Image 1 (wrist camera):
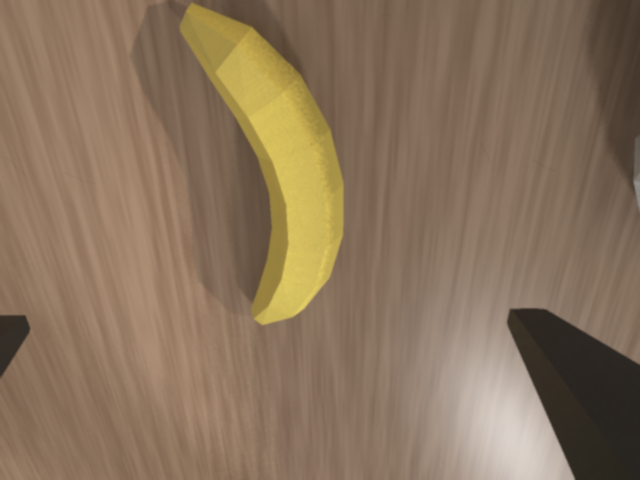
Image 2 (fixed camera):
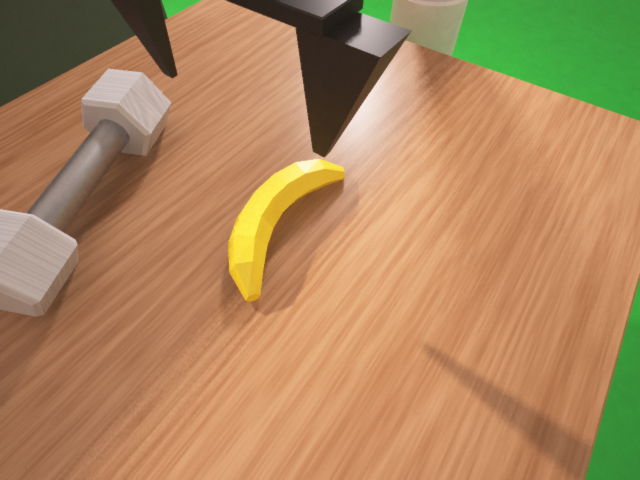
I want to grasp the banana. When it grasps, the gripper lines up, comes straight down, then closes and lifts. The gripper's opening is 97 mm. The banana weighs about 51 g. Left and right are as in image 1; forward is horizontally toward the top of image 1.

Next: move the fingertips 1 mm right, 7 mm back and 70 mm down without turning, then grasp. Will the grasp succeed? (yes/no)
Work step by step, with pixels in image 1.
Open fingertips: [145, 204] and [435, 201]
Their height above the table: 32 mm
Way in: clear.
Between the pads: nothing. They close 8 mm short of it.
Answer: no

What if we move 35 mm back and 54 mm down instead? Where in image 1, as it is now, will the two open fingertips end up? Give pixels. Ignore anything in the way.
[141, 301] and [432, 298]

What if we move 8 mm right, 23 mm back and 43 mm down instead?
[149, 291] and [470, 287]
